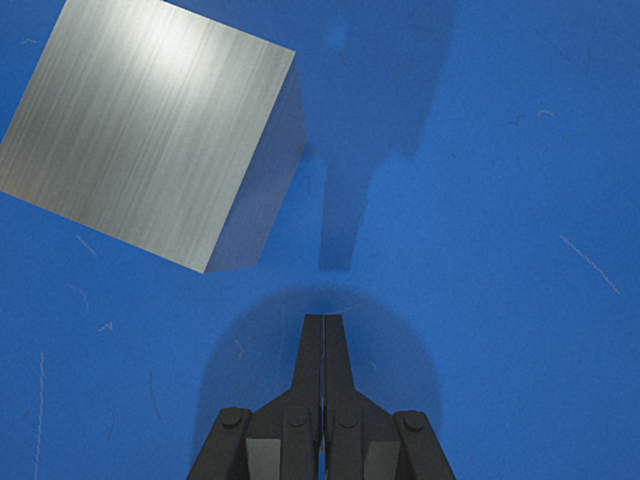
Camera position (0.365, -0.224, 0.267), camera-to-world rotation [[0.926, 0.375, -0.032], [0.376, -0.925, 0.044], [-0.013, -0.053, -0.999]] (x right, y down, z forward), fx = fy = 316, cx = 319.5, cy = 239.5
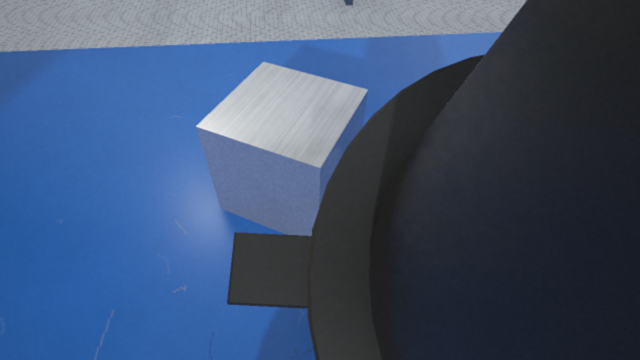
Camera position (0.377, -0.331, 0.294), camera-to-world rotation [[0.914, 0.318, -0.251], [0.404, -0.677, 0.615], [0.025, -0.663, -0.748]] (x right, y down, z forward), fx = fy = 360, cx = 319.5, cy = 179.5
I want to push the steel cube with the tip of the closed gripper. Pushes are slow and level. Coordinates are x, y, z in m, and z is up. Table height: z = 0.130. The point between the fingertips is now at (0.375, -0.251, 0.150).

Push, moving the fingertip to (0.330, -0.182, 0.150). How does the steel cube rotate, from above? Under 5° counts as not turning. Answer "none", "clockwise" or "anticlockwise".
anticlockwise

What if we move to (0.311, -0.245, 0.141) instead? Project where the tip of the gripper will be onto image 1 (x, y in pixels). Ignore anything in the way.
(178, 253)

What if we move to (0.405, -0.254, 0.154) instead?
(400, 379)
